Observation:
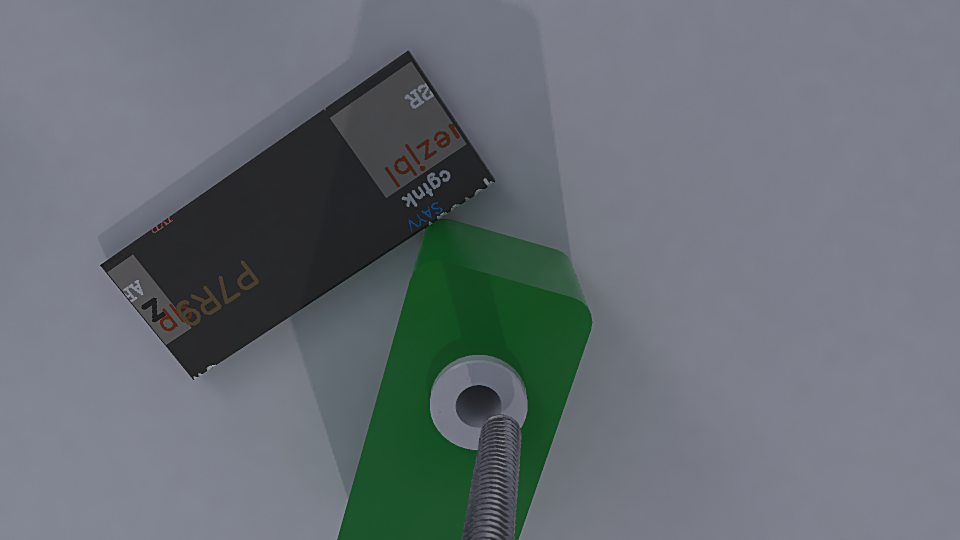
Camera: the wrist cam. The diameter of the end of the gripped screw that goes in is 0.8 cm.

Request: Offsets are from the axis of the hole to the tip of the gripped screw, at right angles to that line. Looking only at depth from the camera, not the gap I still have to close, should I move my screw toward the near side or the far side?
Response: Toward the near side.
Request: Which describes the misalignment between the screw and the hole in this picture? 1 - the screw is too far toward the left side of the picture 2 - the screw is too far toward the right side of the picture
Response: 2
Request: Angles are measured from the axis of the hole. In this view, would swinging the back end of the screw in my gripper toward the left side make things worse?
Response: Yes
